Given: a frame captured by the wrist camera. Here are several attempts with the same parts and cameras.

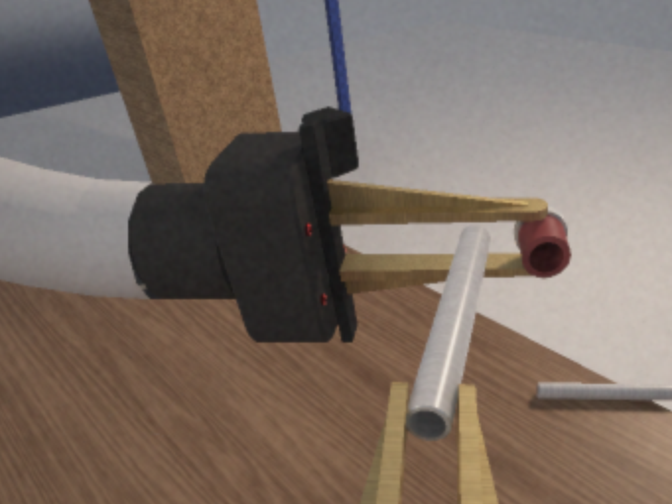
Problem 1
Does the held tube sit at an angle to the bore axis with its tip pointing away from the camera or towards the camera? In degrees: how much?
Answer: away, 5 degrees
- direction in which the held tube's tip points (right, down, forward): [0.17, -0.59, 0.79]
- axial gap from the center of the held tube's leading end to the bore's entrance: 3.3 mm

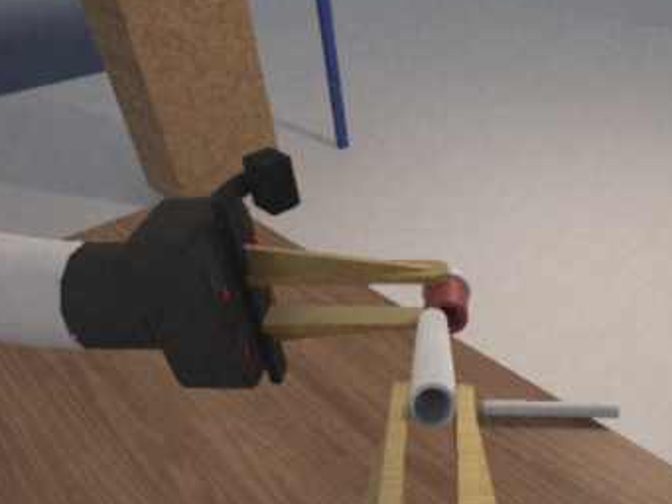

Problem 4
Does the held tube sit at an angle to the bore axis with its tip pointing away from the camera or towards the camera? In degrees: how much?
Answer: away, 28 degrees
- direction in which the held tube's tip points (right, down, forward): [0.00, -0.25, 0.97]
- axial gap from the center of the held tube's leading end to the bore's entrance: 9.9 mm

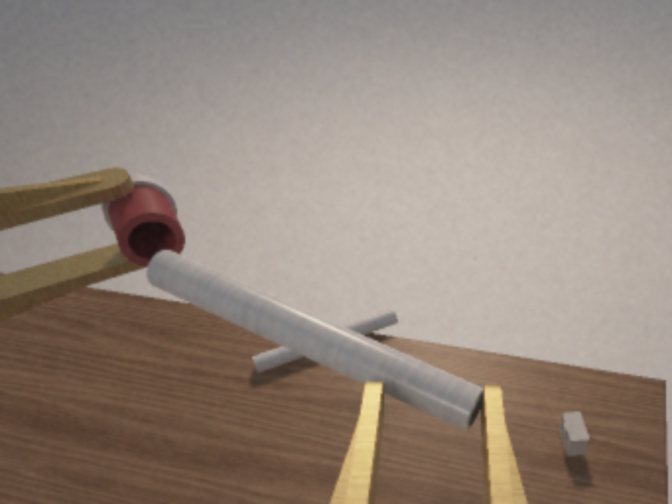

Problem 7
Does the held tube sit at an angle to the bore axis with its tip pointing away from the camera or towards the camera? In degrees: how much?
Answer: towards, 5 degrees
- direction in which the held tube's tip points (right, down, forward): [-0.89, -0.39, 0.26]
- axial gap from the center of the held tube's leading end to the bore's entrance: 13.8 mm

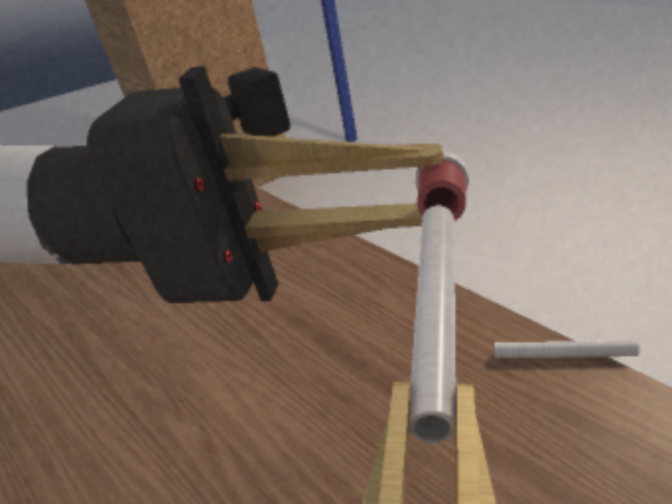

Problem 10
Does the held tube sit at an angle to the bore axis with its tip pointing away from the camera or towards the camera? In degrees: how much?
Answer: away, 1 degree
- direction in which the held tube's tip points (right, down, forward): [0.02, -0.66, 0.75]
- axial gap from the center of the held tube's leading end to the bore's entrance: 12.1 mm

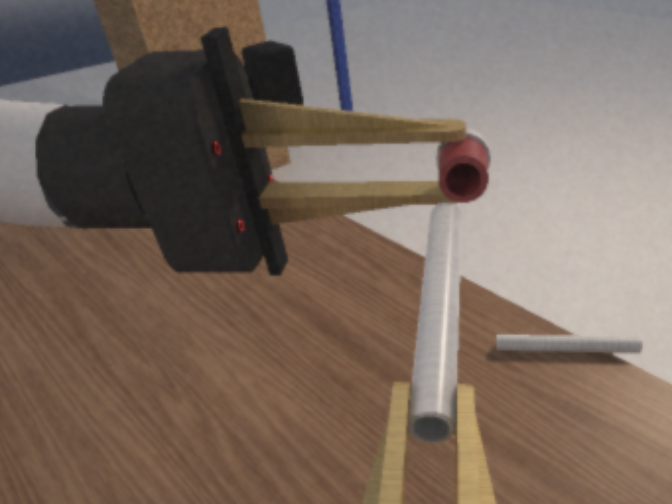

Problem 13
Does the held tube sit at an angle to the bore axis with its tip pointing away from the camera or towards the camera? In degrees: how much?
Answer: 0 degrees
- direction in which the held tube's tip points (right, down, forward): [0.05, -0.67, 0.74]
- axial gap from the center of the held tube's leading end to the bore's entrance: 15.1 mm

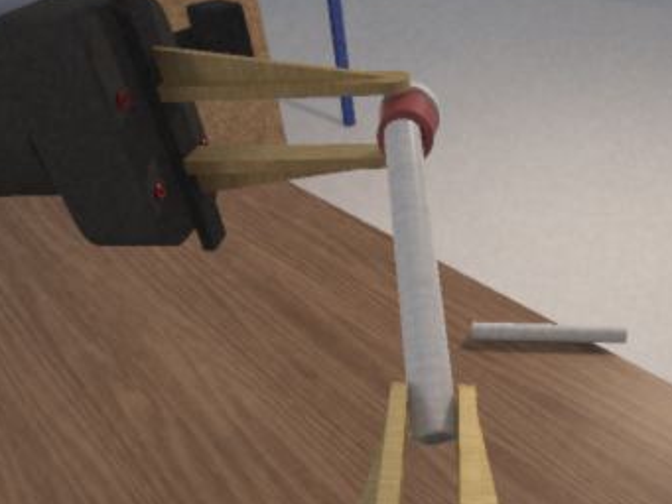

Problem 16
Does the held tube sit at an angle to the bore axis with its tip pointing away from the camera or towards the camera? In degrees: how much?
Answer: towards, 20 degrees
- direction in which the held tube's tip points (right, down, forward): [-0.10, -0.90, 0.43]
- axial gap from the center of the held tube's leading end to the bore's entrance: 5.7 mm

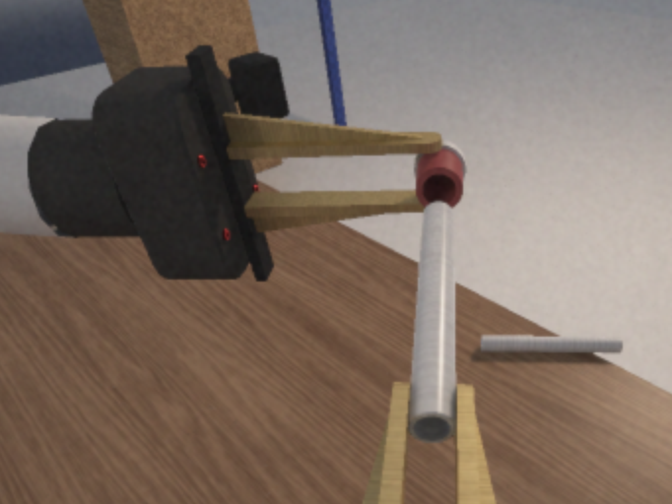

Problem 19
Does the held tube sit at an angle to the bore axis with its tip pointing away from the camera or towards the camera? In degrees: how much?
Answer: 0 degrees
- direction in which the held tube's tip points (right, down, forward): [0.02, -0.67, 0.74]
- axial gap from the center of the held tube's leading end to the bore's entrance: 22.0 mm

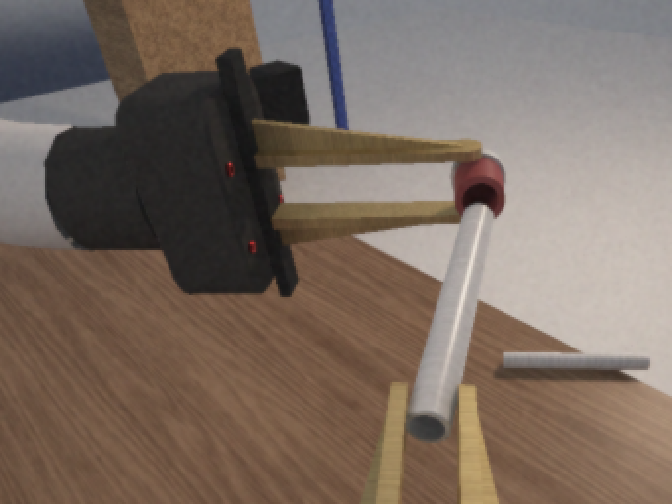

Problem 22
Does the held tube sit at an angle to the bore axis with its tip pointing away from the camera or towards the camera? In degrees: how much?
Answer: 0 degrees
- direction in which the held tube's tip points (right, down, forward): [0.18, -0.66, 0.73]
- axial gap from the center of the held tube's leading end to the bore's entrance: 8.4 mm
